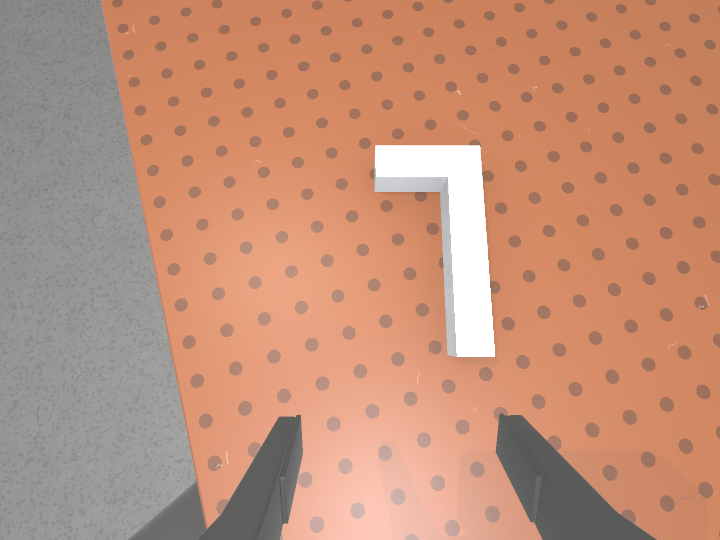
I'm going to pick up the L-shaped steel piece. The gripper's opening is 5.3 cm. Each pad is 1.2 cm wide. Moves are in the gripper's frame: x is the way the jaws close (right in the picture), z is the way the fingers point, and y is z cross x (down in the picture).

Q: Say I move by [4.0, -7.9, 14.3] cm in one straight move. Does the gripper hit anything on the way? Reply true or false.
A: true
